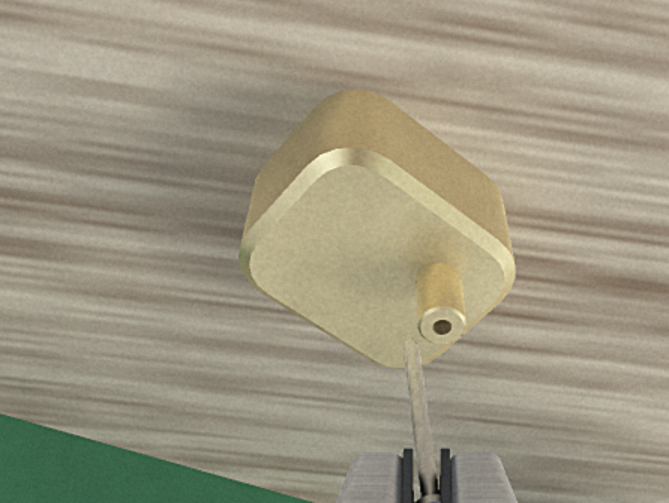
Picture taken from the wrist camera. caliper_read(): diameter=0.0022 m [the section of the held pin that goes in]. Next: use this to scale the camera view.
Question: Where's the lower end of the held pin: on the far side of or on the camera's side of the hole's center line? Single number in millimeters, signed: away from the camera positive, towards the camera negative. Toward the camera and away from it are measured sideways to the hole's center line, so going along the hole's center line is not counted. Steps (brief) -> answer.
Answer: Tip at (409,334), hole at (442,327)
Gap along the axis ≈ 4.1 mm
Pushed straight in, it lands at (409,316)
Its miss has a component of 12.6 px towards the camera
Scale that way ≈ 5.48 px/mm
Offset = 12.6 / 5.48 = 2.3 mm
=> -2.3

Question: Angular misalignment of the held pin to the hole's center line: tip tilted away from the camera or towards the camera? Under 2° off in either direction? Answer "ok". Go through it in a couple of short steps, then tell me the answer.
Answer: Tip at (409,334)
20 mm back along its center line: (422,437)
If it were straight, that would be at (412,439)
The difference has a component of 2.0 px towards the camera
At about 5.87 px/mm, that's 2.0 / 5.87 = 0.3 mm
Its tail end leans asin(0.3 / 20) = 1° that way, so its tip points away from the camera
=> ok

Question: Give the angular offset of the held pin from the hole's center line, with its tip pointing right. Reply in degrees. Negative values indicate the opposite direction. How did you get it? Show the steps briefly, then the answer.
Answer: Tip at (409,334)
20 mm back along its center line: (422,437)
If it were straight, that would be at (412,439)
The difference has a component of 10.4 px right
At about 8.25 px/mm, that's 10.4 / 8.25 = 1.3 mm
Its tail end leans asin(1.3 / 20) = 4° that way, so its tip points left
=> -4
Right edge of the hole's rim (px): (451,326)
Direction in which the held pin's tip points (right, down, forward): [-0.09, -0.56, 0.82]
